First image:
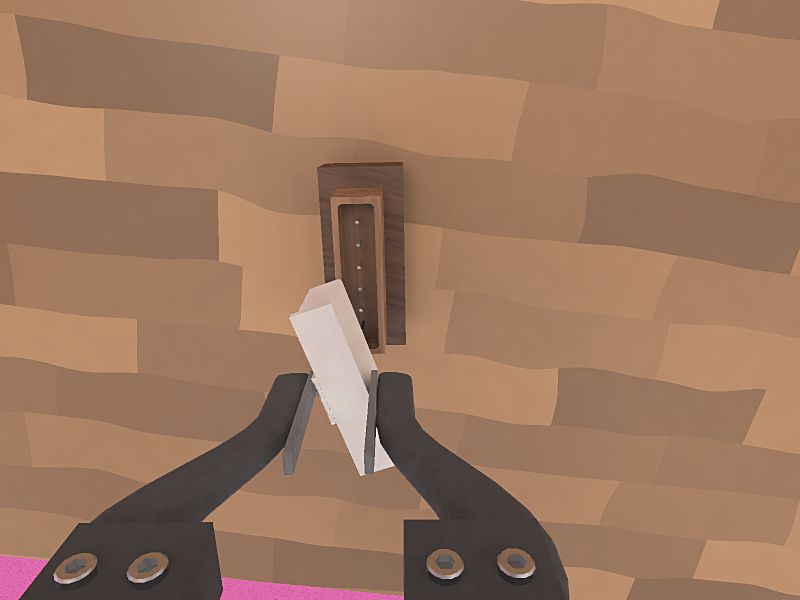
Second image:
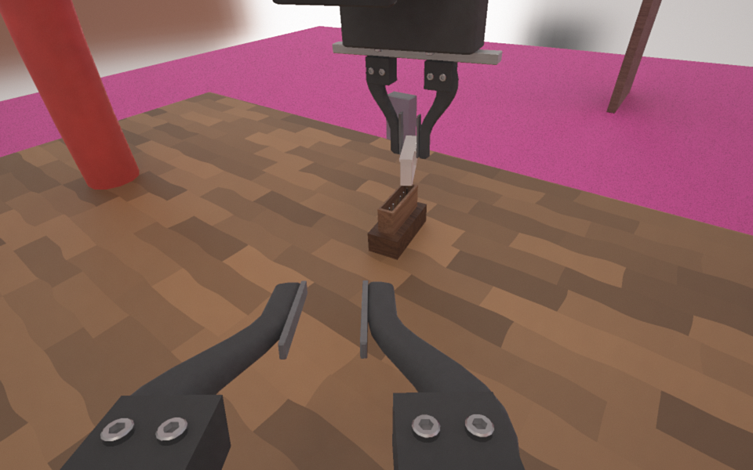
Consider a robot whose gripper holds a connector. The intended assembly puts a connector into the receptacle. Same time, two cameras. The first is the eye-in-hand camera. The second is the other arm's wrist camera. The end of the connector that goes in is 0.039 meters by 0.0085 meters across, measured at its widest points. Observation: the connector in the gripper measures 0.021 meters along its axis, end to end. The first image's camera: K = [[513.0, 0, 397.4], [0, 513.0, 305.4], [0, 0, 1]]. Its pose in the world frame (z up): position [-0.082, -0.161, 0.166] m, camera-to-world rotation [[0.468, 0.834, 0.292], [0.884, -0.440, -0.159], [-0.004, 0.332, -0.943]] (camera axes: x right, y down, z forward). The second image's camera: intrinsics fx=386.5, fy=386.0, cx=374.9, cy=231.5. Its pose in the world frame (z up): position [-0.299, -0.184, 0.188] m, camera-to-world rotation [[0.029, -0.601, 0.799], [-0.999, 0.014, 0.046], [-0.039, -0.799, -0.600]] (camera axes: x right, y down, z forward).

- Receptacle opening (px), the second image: [398, 196]
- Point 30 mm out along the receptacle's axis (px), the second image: [398, 159]
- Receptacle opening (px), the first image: [359, 280]
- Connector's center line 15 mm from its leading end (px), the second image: [409, 154]
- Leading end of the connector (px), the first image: [353, 353]
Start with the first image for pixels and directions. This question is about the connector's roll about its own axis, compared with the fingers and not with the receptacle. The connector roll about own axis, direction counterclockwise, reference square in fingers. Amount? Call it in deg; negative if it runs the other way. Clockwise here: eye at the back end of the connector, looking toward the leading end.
19
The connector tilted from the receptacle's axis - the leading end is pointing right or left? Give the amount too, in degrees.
1° left
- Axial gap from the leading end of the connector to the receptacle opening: 12 mm
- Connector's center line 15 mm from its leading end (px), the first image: [348, 382]
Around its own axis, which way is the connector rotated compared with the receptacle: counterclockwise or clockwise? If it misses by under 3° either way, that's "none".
Counterclockwise
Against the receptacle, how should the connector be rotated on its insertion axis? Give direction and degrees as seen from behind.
Clockwise 18°
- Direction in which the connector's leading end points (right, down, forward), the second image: [0.05, 0.80, 0.59]
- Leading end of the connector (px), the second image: [409, 173]
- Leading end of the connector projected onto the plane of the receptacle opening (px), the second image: [408, 186]
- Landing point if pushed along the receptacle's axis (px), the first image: [357, 335]
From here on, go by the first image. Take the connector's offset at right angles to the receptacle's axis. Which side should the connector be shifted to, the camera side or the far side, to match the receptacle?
The camera side, 15 mm.
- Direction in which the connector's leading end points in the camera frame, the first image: [-0.01, -0.33, 0.94]
